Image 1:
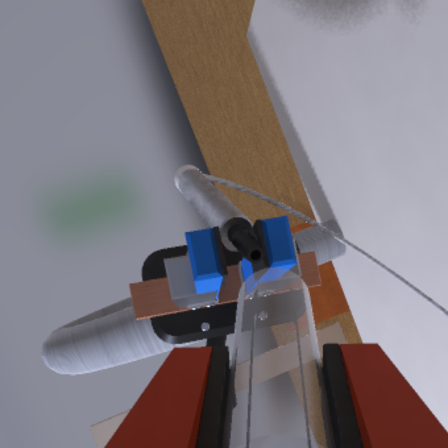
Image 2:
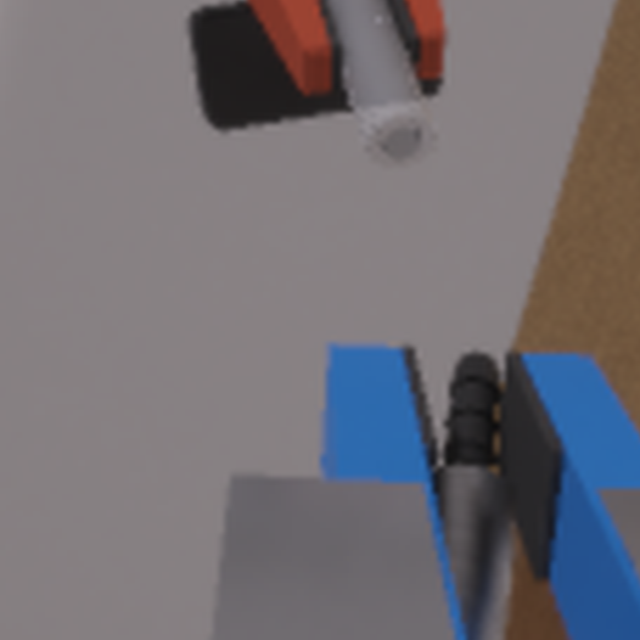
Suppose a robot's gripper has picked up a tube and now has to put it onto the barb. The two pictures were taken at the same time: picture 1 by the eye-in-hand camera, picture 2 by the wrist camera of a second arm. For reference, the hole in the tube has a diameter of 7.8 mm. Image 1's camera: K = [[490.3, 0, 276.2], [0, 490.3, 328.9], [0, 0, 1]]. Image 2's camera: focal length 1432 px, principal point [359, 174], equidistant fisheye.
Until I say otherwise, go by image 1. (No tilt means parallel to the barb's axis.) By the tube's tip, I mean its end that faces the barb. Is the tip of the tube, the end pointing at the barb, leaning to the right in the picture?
Yes

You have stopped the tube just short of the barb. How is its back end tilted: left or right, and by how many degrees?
Left, 19°

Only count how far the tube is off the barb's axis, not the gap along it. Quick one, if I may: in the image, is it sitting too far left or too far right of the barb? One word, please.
left

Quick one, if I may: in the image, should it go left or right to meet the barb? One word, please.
right

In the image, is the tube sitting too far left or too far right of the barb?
Left

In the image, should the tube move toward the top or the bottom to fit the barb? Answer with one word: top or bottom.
bottom

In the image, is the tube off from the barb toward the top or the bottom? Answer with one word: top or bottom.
top

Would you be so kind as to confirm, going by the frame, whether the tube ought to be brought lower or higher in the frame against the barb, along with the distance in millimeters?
Lower, 19 mm
